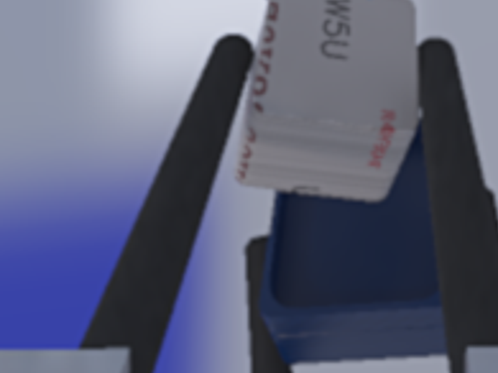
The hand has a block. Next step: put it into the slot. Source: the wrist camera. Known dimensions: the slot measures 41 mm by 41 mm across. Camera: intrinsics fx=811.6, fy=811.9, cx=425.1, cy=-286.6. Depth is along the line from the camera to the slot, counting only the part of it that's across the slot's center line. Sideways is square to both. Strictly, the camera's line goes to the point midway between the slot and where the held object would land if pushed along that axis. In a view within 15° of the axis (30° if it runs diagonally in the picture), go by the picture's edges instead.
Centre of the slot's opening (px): (361,207)
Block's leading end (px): (317,119)
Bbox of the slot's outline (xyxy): [264, 120, 448, 310]
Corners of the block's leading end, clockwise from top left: (254,45), (389,64), (388,203), (231,185)
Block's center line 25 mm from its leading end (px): (339,53)
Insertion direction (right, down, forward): [0.10, 0.84, 0.53]
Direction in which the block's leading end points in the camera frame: [-0.26, 0.83, 0.49]
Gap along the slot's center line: 0.023 m
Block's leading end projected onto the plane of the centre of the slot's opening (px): (333,171)
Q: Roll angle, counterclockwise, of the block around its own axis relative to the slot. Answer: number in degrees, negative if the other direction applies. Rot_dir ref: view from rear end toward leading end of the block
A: 1.2
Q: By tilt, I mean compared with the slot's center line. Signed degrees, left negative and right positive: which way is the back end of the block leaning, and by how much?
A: +20.3°
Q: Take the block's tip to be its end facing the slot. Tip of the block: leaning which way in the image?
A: Left
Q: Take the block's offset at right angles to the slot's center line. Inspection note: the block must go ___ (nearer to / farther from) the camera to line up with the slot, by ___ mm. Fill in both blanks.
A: Nearer to, 11 mm
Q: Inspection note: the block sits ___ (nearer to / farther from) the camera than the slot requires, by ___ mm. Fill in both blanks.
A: Farther from, 11 mm
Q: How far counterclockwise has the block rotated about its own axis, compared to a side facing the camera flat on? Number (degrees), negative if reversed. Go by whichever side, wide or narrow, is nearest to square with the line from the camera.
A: 13.1
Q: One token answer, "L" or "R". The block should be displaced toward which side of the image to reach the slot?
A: R
